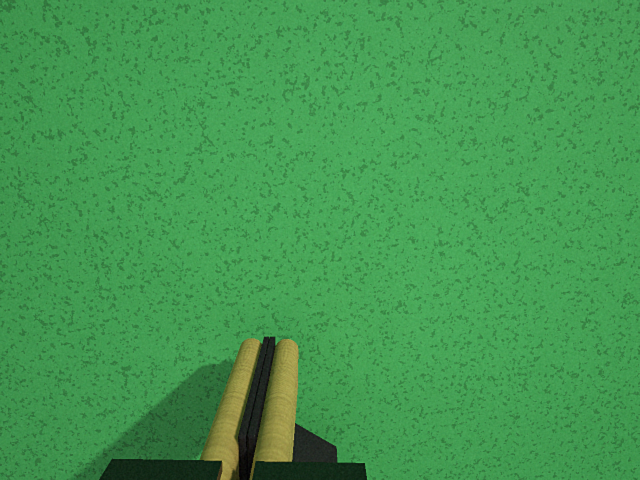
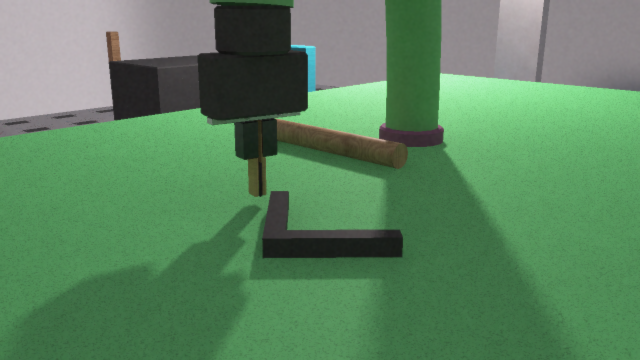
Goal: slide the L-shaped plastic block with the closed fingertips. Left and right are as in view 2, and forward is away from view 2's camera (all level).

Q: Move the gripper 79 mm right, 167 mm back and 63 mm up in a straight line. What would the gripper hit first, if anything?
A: The L-shaped plastic block
